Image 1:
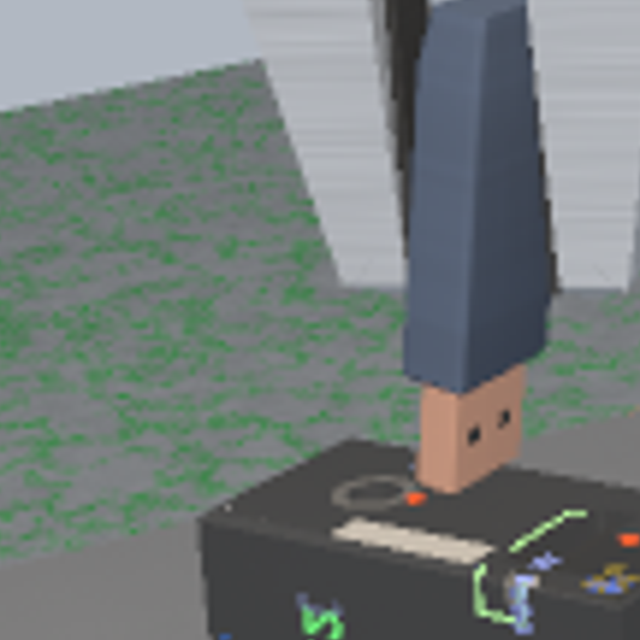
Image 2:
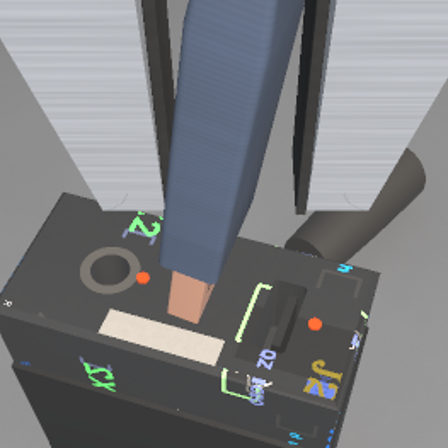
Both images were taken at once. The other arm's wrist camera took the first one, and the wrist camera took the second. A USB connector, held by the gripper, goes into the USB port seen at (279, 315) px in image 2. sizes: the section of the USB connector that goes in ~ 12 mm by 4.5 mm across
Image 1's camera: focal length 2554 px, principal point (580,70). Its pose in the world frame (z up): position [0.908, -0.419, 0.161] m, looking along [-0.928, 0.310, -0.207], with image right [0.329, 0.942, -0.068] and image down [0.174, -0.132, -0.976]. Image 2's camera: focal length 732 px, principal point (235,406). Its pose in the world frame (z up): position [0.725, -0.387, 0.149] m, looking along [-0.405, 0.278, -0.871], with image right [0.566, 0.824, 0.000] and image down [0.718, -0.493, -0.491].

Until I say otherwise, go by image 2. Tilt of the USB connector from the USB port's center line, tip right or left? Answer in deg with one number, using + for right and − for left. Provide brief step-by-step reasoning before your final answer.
Tip at (196,286)
30 mm back along its center line: (228,121)
If it were straight, that would be at (183,105)
The difference has a component of 44.9 px right
At about 9.53 px/mm, that's 44.9 / 9.53 = 4.7 mm
Its tail end leans asin(4.7 / 30) = 9° that way, so its tip points left
Answer: -9

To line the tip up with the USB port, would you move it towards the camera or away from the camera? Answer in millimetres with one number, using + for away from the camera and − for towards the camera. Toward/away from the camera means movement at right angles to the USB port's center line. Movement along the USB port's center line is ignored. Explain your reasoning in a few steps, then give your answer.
Image 2: tip at (196,286), USB port at (279,315)
Image 1: tip at (468,469), USB port at (584,533)
Let g be the gap along the axis, d the offset away from image 2's camera, and s the offset to the right in image 2
s ≈ -12.0 mm
In image 2 it looks 3.2 mm out along the axis: 0.6 g + 0.8 d + 0.07 s = 3.2
In image 1 it looks 7.3 mm out along the axis: 0.93 g + 0.36 d - 0.11 s = 7.3
Solving: g = 6.3 mm, d = 0.3 mm
Answer: -0.3

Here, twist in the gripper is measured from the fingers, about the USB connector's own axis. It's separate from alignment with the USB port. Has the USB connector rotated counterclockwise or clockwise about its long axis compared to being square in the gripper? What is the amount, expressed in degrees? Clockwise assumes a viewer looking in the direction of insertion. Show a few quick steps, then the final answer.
Across its tip, its midline runs from (181,280) to (211,291)
Square in the fingers, that would run from (180,284) to (212,287)
So it's rolled about 19° clockwise
Answer: clockwise, 19°

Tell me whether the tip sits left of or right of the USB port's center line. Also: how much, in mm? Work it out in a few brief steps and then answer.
Tip at (196,286), USB port at (279,315)
Gap along the axis ≈ 6.3 mm
Pushed straight in, it lands at (198,313)
Its miss has a component of 80.6 px left
Scale that way ≈ 6.74 px/mm
Offset = 80.6 / 6.74 = 12.0 mm
Answer: left, 12.0 mm

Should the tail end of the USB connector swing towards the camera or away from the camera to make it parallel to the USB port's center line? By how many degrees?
away, 4°

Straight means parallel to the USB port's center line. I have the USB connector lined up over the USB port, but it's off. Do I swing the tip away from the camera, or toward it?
Toward the camera.

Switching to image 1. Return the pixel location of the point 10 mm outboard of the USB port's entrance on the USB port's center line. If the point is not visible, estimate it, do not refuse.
(577,441)

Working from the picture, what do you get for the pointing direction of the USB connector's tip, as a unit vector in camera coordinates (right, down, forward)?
[-0.07, 0.95, 0.30]

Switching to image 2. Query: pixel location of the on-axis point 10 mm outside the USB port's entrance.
(283,271)

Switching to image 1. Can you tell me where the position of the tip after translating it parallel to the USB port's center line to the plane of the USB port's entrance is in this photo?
(473,527)

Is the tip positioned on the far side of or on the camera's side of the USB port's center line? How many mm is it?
far side, 4.1 mm
